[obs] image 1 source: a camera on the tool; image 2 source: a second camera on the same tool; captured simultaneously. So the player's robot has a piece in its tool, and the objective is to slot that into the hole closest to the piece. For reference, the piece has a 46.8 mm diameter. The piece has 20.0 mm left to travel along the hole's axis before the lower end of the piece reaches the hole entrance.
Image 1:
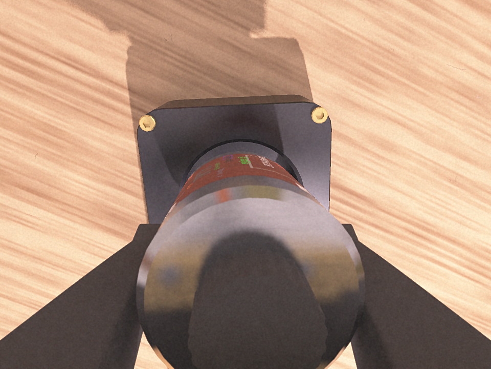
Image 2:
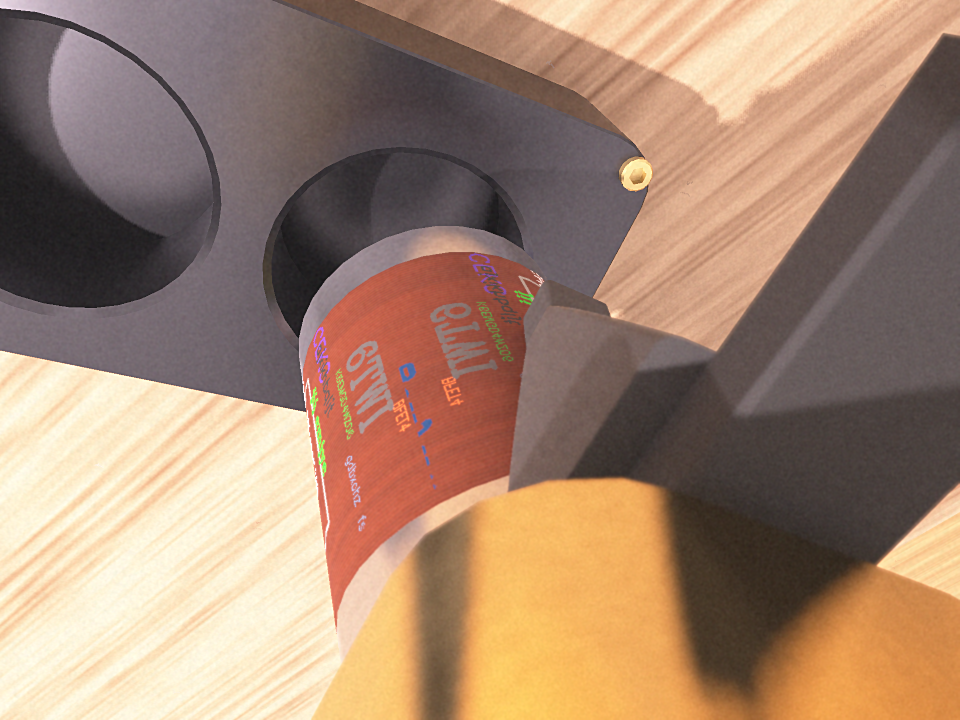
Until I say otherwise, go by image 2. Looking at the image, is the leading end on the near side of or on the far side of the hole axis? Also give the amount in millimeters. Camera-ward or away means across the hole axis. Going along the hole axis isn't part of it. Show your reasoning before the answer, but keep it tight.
Image 2: leading end at (429, 334), hole at (402, 280)
Image 1: leading end at (240, 212), hole at (241, 201)
Let g be the gap along the axis, d the offset away from image 2's camera, and s the offset to the right in image 2
s ≈ 3.1 mm
In image 2 it looks 10.5 mm out along the axis: 0.48 g + 0.88 d - 0.02 s = 10.5
In image 1 it looks 4.2 mm out along the axis: 0.36 g - 0.49 d - 0.8 s = 4.2
Solving: g = 20.0 mm, d = 1.1 mm
Answer: far side, 1.1 mm
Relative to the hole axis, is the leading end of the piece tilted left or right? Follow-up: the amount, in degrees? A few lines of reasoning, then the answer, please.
Leading end at (429, 334)
30 mm back along its center line: (472, 453)
If it were straight, that would be at (452, 443)
The difference has a component of 18.1 px right
At about 6.67 px/mm, that's 18.1 / 6.67 = 2.7 mm
Its tail end leans asin(2.7 / 30) = 5° that way, so its leading end points left
Answer: left, 5°
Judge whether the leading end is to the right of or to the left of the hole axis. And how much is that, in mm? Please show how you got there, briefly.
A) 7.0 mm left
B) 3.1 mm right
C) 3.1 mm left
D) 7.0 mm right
Leading end at (429, 334), hole at (402, 280)
Gap along the axis ≈ 20.0 mm
Pushed straight in, it lands at (418, 282)
Its miss has a component of 15.0 px right
Scale that way ≈ 4.91 px/mm
Offset = 15.0 / 4.91 = 3.1 mm
Answer: B
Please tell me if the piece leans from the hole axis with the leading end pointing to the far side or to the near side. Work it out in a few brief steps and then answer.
If it were straight, the piece would be seen about 33° from end-on
It's seen about 39° from end-on
Its tail end leans 39 - 33 = 6° to the far side, so its leading end points to the near side
Answer: near side
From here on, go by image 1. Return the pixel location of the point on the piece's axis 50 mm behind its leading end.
(247, 265)
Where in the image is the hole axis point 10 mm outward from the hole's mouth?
(242, 210)
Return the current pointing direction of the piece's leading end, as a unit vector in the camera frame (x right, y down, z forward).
[-0.05, -0.19, 0.98]
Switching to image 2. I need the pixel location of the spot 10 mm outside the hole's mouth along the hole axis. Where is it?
(407, 305)
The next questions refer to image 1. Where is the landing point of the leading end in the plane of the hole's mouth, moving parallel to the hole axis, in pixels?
(240, 194)
